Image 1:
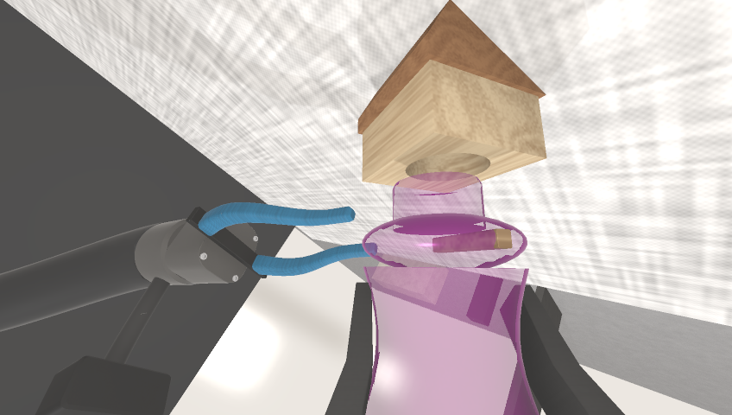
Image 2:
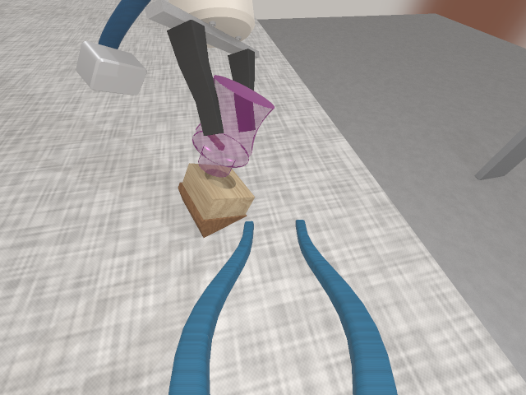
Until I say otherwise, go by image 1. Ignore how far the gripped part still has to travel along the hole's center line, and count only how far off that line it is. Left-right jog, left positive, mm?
-4.2 mm
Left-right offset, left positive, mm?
4.2 mm
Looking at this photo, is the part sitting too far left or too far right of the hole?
It's sitting too far left.
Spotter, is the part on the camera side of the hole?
Yes
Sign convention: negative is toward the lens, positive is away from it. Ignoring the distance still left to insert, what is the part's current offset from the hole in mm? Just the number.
-9.0
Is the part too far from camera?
No
